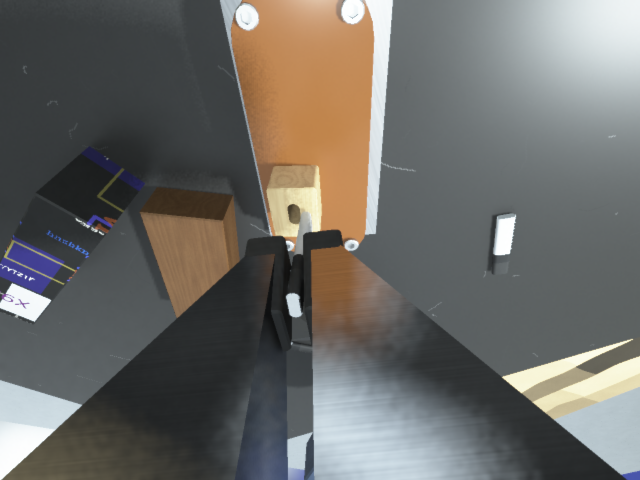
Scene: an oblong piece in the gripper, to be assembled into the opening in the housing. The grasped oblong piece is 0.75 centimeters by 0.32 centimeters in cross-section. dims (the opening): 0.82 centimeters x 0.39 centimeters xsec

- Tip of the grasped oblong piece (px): [306, 221]
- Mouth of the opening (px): [294, 214]
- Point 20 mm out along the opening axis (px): [286, 260]

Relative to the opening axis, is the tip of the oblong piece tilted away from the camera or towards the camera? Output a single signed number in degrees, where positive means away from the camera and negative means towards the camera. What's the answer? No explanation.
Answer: 9

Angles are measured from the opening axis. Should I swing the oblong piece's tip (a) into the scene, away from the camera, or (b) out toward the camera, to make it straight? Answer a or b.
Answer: b

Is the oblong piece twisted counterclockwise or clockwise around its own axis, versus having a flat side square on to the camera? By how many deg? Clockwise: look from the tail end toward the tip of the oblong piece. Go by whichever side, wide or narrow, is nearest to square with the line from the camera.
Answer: 14° counterclockwise

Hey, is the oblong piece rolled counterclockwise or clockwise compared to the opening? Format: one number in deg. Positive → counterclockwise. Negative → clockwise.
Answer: 3
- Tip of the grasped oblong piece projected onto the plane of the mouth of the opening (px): [307, 217]
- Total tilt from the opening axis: 9°
